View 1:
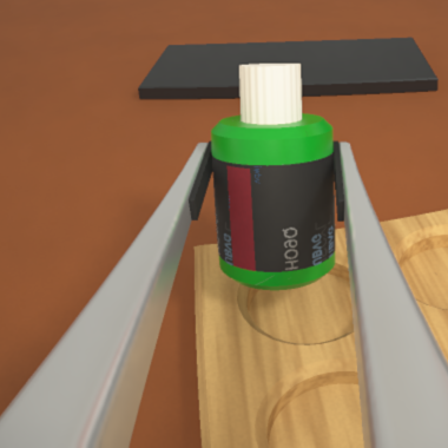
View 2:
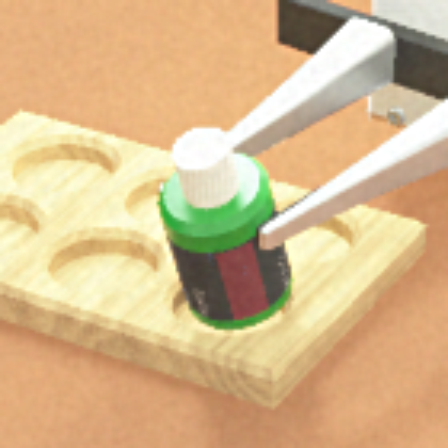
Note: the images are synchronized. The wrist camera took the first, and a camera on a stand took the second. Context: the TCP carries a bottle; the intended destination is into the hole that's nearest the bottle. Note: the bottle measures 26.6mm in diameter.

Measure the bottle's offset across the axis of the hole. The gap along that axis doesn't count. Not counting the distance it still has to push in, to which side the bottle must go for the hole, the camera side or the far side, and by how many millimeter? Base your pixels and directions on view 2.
To the far side, 7 mm.
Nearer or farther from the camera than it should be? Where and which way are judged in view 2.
nearer
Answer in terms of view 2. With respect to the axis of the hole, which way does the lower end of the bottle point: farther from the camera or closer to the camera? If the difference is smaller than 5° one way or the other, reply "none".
farther
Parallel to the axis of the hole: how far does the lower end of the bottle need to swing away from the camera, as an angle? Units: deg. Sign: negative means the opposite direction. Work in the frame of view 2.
-14
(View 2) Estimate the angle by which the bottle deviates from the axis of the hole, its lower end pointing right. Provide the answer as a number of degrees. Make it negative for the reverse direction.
12
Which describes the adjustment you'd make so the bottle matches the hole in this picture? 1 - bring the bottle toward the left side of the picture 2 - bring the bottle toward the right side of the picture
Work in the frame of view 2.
1
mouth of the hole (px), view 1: [307, 292]
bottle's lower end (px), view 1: [277, 269]
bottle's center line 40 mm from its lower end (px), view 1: [270, 99]
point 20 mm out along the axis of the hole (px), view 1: [303, 227]
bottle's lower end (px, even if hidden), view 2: [241, 294]
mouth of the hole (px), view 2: [228, 298]
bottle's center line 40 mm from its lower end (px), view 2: [207, 173]
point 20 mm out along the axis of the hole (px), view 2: [229, 226]
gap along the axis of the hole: 5 mm
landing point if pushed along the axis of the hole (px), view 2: [241, 312]
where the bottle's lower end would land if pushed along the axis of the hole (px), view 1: [279, 284]
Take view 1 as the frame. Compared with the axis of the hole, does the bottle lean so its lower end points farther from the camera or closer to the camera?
closer
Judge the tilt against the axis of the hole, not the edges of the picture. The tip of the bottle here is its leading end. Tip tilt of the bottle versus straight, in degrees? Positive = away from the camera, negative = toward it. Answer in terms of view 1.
-19°
